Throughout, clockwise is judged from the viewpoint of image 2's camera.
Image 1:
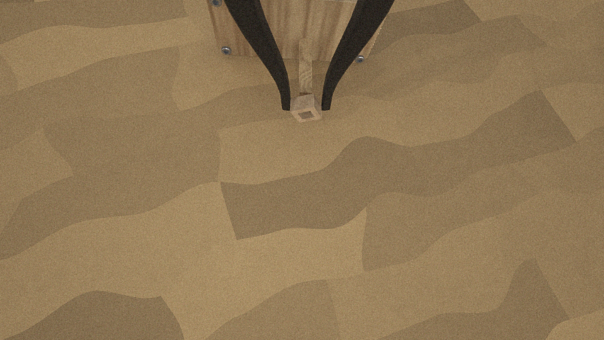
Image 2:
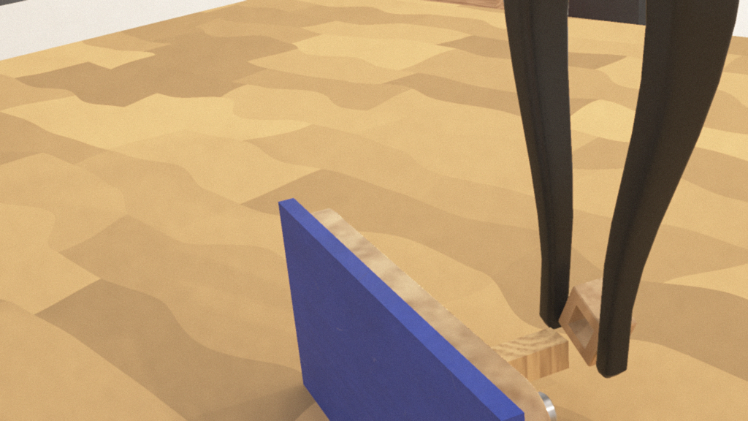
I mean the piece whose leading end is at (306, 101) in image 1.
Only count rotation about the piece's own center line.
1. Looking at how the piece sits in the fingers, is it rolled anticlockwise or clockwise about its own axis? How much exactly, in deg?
clockwise, 22°

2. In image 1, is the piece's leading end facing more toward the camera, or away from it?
away

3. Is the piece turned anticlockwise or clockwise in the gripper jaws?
clockwise
